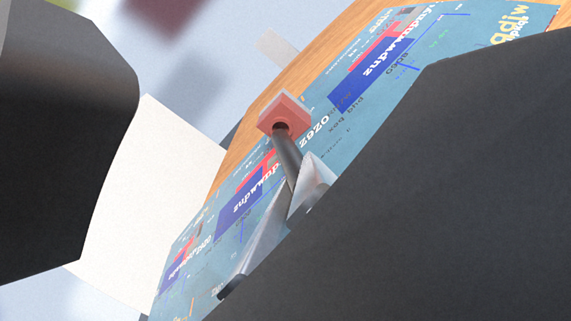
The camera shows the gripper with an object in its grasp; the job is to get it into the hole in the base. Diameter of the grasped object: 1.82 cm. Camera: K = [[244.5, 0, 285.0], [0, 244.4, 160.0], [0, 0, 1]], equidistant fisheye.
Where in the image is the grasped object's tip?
[279, 137]

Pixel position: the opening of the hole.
[280, 129]

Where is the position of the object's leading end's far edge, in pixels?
[279, 146]

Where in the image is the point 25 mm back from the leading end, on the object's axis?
[283, 144]

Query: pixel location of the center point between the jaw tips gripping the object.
[299, 171]

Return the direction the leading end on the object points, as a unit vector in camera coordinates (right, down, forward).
[-0.16, -0.35, 0.92]

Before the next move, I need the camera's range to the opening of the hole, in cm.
26.2 cm

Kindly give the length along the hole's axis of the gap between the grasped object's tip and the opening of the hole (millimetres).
18.1

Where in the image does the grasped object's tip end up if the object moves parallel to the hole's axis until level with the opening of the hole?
[281, 128]

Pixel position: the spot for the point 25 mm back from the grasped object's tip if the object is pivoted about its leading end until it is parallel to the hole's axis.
[277, 151]

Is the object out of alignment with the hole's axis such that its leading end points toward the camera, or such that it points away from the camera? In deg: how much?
18° away

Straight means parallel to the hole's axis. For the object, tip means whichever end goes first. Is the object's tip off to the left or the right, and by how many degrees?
The left, 10°

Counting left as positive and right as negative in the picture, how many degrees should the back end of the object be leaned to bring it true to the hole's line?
10°
